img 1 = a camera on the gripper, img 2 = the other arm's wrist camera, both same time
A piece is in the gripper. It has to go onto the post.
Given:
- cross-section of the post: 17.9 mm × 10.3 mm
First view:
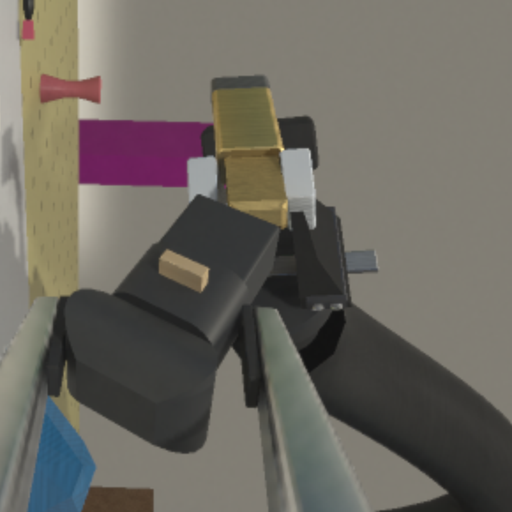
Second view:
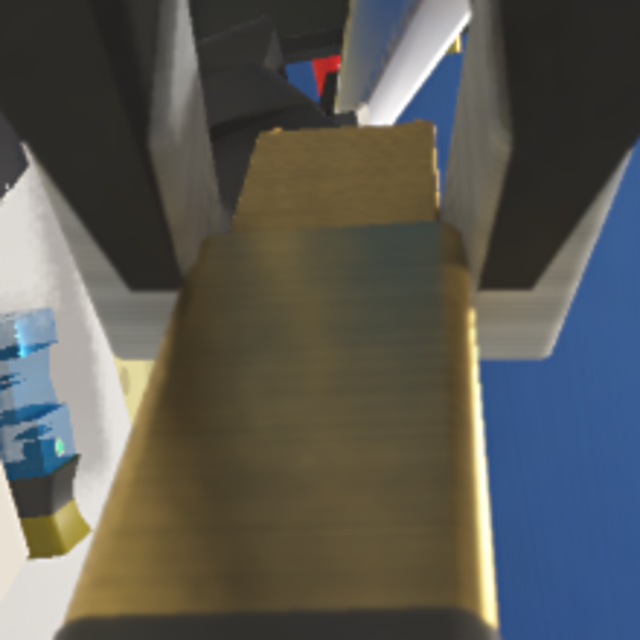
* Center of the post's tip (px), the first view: x=258, y=218
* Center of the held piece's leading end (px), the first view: x=234, y=231
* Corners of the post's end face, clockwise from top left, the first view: x=230, y=206, x=287, y=204, x=286, y=229, x=231, y=231
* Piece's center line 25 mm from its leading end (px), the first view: x=189, y=295
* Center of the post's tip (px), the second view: x=351, y=165
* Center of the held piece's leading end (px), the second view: x=314, y=223
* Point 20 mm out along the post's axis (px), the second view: x=359, y=97
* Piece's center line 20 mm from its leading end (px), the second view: x=262, y=173
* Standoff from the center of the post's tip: 36.0 mm
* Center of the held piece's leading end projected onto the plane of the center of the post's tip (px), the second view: x=290, y=365
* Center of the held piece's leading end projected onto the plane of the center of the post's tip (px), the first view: x=226, y=153
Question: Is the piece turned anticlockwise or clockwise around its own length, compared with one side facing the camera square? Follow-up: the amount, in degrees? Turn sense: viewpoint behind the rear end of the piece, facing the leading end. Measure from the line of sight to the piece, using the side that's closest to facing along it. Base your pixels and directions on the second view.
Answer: Anticlockwise, 26.3°
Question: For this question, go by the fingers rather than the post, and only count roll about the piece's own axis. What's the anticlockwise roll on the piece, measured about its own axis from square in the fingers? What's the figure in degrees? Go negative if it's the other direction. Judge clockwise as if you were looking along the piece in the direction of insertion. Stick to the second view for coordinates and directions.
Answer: -1.4
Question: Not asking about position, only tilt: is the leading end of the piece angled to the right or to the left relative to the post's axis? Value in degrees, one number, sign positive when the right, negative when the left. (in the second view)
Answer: +27.8
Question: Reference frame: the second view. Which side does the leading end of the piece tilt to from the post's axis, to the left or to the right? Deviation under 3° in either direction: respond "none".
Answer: Right
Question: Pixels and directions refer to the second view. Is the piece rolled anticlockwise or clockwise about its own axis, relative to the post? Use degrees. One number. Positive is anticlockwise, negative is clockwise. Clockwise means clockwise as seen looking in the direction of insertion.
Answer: -8.2
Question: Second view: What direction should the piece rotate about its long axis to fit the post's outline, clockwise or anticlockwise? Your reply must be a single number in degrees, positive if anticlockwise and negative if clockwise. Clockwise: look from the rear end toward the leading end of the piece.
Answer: +8.2
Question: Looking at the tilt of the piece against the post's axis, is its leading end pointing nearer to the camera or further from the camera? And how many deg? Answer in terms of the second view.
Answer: Nearer, 5.7°
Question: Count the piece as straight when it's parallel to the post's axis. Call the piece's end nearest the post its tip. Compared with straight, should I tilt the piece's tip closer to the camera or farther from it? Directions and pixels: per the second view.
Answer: Farther from the camera.
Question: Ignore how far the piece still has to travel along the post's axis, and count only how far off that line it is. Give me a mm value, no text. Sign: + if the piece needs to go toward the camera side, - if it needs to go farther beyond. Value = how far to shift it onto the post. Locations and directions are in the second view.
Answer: 25.9
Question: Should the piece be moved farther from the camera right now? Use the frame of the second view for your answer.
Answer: No
